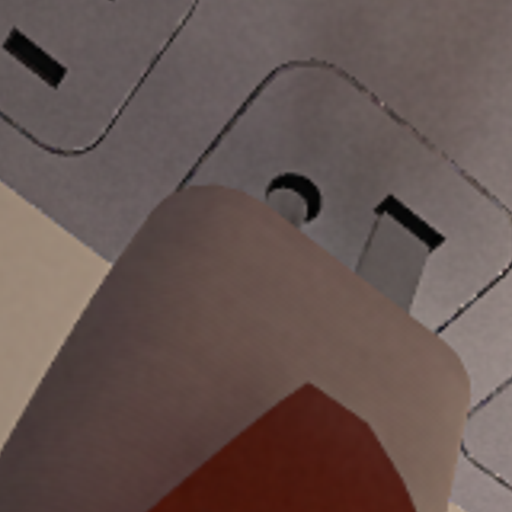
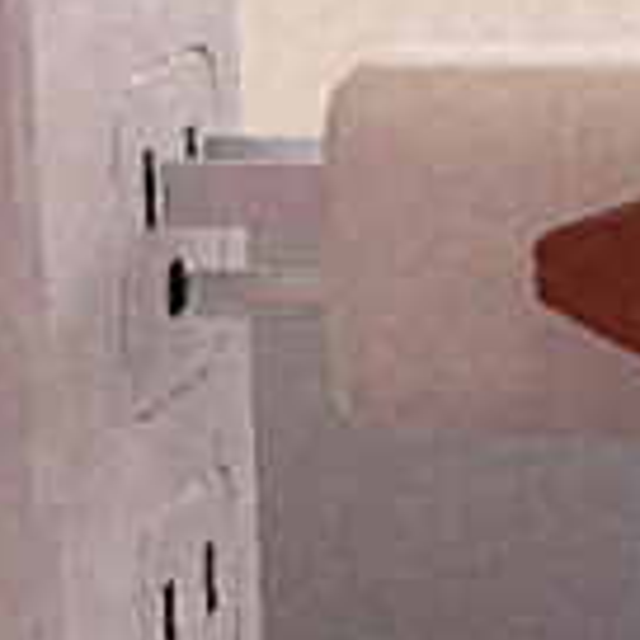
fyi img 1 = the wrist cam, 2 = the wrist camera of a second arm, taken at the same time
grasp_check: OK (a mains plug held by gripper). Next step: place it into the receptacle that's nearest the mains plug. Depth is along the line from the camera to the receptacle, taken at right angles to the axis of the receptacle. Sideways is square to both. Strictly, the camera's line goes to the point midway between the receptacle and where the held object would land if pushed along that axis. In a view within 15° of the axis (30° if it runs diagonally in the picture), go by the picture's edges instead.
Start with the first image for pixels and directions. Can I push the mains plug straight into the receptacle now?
Yes. It's lined up and straight, so push it straight in.
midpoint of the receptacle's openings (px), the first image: (336, 232)
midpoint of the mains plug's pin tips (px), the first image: (330, 239)
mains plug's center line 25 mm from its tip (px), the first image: (260, 399)
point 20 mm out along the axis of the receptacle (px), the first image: (283, 352)
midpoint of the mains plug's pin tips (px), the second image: (188, 232)
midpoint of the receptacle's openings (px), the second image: (173, 229)
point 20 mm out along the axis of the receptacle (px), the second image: (374, 234)
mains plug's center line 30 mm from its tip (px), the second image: (494, 239)
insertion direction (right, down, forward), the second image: [-0.93, -0.05, 0.37]
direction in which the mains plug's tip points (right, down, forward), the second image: [-0.93, -0.05, 0.37]
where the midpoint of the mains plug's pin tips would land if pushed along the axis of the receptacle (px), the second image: (174, 231)
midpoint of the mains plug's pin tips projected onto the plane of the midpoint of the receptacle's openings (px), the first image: (333, 231)
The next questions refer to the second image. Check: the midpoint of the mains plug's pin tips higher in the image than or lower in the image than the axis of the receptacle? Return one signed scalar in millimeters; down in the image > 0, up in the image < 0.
0
